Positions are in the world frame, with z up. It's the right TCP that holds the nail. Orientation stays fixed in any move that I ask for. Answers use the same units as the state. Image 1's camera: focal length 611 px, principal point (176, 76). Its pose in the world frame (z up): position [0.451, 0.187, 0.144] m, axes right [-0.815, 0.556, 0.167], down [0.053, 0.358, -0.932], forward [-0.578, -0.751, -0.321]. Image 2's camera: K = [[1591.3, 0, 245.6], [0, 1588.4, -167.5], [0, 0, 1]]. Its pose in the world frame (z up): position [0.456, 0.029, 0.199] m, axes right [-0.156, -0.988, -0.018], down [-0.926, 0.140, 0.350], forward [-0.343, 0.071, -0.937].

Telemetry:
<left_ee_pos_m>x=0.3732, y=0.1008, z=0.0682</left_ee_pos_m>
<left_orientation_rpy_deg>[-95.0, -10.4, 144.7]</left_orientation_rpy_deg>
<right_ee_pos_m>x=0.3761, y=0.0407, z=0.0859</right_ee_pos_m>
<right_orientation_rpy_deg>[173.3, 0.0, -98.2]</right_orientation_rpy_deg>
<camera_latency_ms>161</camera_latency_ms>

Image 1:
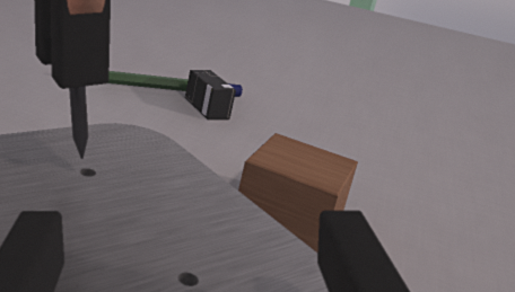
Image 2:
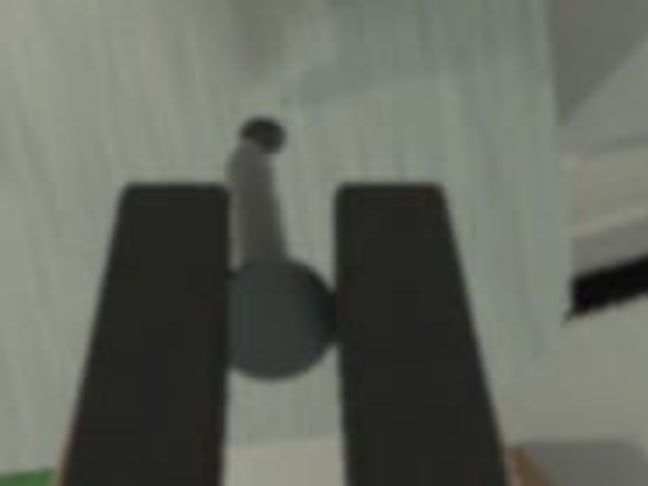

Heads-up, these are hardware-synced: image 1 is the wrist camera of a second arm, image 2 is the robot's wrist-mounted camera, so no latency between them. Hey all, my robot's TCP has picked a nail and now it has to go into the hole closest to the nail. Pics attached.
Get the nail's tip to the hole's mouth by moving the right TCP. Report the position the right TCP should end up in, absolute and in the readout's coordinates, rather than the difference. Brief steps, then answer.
Now at x=0.3761, y=0.0407, z=0.0859
Move by x=-0.0033, y=-0.0013, z=-0.0059
x: 0.3761 - 0.0033 = 0.3728
y: 0.0407 - 0.0013 = 0.0394
z: 0.0859 - 0.0059 = 0.0800
Answer: x=0.3728, y=0.0394, z=0.0800
